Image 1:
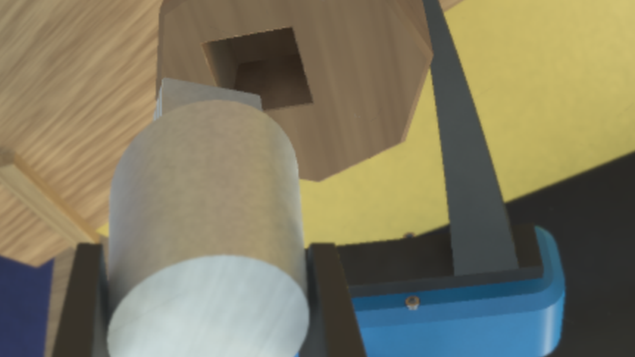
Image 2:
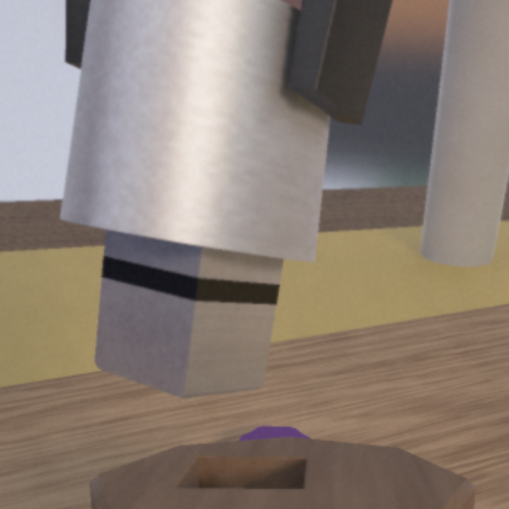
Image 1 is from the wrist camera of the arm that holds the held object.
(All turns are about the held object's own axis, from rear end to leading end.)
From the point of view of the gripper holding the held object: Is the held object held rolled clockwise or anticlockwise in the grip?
Clockwise

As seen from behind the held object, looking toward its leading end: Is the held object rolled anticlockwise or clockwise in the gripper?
Clockwise
